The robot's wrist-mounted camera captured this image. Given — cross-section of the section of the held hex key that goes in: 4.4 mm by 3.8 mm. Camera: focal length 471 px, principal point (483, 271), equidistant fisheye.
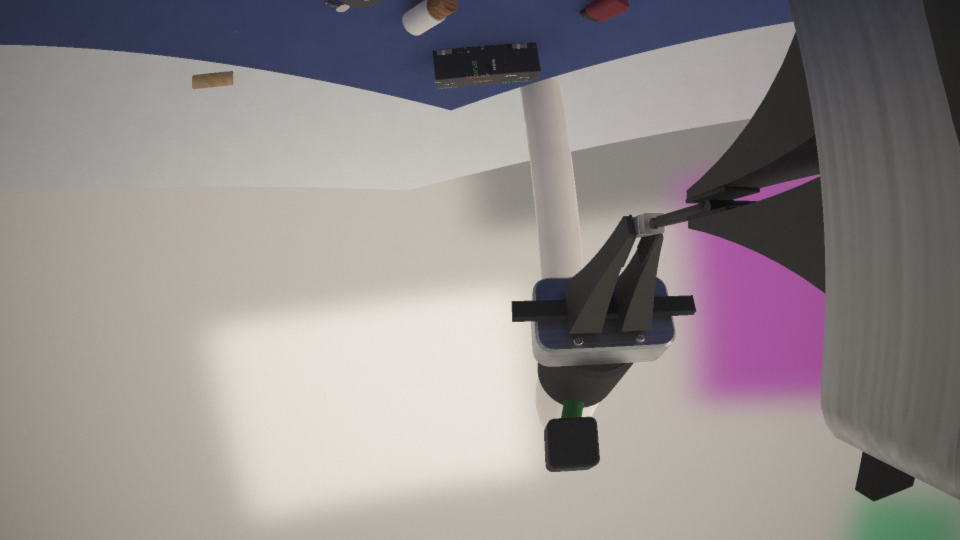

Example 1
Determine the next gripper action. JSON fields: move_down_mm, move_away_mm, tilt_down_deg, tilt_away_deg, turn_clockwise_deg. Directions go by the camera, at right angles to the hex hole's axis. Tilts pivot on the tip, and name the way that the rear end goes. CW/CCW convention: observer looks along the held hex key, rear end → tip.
{"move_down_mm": 0.0, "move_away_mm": 0.0, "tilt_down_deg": 0, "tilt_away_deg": 0, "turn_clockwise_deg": 0}
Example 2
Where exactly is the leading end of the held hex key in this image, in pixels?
(659, 221)
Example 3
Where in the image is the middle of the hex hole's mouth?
(654, 223)
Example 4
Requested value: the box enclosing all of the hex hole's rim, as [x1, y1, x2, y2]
[648, 217, 659, 228]
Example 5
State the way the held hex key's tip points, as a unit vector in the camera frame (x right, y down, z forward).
[0.02, -0.01, 1.00]
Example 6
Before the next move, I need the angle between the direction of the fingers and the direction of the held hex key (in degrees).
0
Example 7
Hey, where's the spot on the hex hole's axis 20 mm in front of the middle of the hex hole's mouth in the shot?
(673, 217)
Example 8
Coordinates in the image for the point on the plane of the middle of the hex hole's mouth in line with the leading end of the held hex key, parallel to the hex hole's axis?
(654, 223)
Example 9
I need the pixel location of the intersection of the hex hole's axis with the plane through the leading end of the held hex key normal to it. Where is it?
(659, 221)
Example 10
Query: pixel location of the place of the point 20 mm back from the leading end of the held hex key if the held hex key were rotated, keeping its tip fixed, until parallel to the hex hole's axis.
(679, 216)
